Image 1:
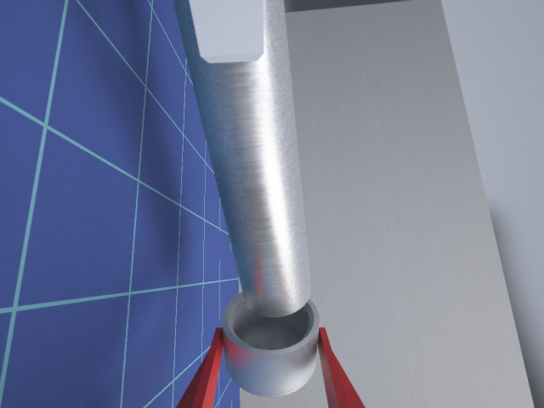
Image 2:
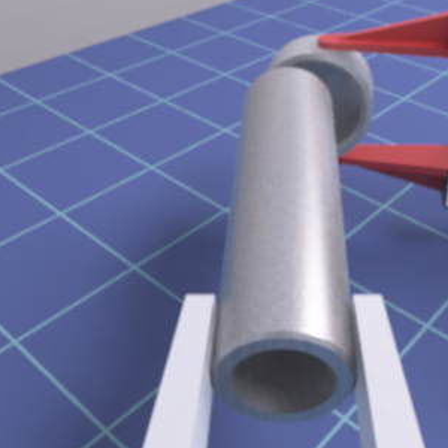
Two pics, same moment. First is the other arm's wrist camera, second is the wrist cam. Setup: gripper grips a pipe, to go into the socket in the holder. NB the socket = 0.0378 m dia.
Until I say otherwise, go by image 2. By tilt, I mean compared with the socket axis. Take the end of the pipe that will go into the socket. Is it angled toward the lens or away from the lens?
Toward the lens

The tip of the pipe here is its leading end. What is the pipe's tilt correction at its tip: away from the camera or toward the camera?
The tip needs 7° away from the camera.

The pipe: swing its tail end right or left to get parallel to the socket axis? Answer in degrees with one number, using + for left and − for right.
7

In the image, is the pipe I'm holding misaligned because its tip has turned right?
No

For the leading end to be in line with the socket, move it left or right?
right

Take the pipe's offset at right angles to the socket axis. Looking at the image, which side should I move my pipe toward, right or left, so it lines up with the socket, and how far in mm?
Right, 10.4 mm

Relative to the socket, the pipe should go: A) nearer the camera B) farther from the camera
B

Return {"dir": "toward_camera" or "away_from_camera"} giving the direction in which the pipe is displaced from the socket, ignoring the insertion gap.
{"dir": "toward_camera"}
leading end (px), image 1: x=277, y=290
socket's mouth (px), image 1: x=270, y=314
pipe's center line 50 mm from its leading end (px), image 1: x=262, y=202
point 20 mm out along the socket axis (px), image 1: x=270, y=279
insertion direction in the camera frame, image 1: [0.00, 0.94, 0.34]
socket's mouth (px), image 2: x=314, y=109
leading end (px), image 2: x=287, y=107
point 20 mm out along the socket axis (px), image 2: x=310, y=130
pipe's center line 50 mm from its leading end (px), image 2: x=286, y=186
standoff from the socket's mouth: 6.6 mm
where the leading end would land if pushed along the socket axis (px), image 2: x=289, y=100
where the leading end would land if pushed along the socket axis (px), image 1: x=277, y=300

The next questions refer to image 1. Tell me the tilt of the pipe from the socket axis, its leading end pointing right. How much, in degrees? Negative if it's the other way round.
8

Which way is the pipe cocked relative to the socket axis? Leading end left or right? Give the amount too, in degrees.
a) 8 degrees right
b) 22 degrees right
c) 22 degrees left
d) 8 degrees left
a
